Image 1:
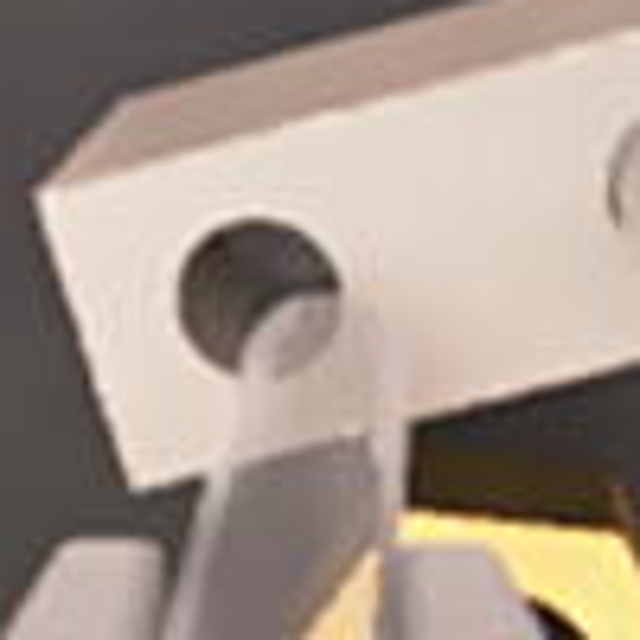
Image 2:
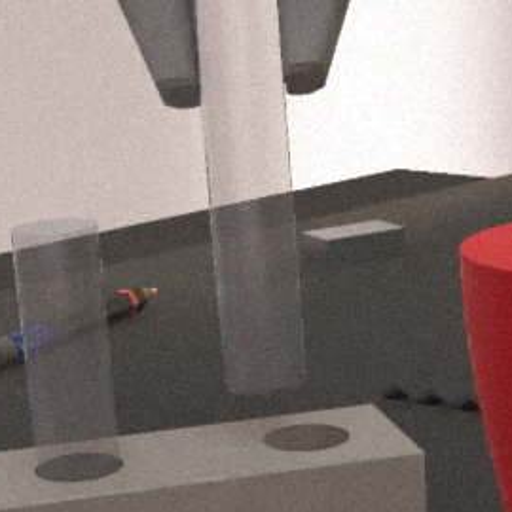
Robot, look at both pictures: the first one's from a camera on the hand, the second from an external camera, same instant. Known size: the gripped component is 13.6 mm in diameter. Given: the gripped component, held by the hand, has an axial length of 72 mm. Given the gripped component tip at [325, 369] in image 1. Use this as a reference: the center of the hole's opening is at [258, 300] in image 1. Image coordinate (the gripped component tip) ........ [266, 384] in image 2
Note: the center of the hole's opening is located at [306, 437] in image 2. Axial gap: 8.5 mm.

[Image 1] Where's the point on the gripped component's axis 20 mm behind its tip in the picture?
[312, 455]
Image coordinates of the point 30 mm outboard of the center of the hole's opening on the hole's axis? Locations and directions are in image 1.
[215, 416]
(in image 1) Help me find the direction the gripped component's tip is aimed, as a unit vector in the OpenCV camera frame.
[0.02, -0.20, 0.98]
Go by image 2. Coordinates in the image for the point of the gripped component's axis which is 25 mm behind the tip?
[254, 237]
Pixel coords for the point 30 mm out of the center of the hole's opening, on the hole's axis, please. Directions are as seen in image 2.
[297, 260]
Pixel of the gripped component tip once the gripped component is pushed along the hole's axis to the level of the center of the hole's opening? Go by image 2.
[269, 432]
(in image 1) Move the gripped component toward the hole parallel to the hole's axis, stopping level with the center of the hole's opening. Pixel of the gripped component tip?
[333, 338]
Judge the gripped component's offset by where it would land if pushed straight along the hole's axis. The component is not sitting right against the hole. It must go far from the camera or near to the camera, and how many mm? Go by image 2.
Near to the camera, by 3.7 mm.
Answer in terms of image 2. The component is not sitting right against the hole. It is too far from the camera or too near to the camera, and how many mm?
Too far from the camera, by 3.7 mm.
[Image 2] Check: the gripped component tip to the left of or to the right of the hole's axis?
left
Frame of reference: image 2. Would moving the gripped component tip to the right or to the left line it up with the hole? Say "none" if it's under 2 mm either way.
right
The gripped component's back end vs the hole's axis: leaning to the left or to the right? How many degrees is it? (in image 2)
1 degree left
